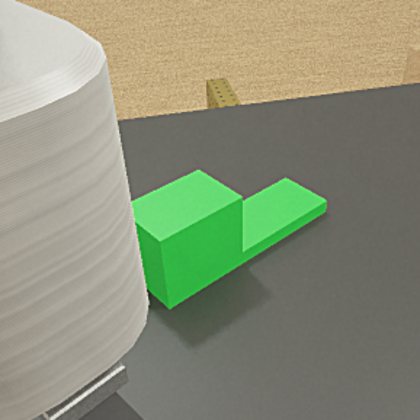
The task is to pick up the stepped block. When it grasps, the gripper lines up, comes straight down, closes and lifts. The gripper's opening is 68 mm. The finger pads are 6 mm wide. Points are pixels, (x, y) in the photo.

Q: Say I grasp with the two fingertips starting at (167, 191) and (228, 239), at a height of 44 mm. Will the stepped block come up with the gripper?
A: Yes
